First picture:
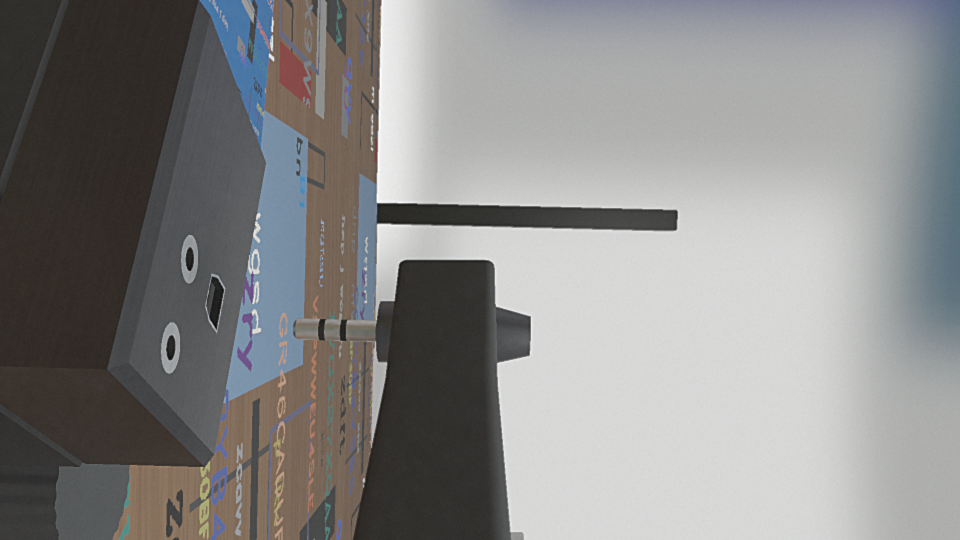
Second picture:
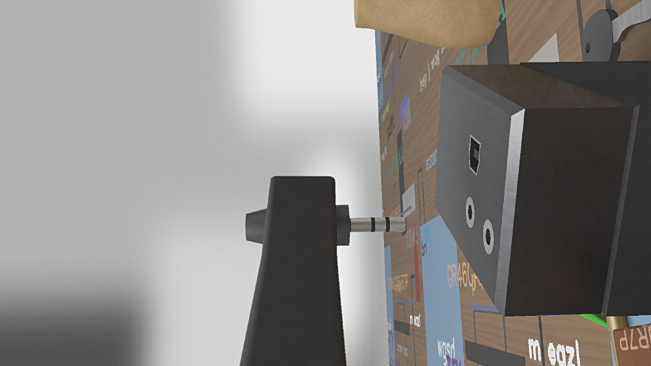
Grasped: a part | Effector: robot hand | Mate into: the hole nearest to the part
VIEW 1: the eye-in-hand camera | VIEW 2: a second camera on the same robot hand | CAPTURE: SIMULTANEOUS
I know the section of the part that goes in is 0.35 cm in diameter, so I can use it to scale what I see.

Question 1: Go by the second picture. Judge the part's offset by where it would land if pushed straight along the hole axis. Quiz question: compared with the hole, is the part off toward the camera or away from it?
Away from it
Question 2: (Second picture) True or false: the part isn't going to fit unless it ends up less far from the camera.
True
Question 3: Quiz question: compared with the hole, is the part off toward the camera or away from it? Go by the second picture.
Away from it
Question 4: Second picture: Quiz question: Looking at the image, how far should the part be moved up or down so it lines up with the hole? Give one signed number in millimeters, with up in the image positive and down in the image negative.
-3.5 mm
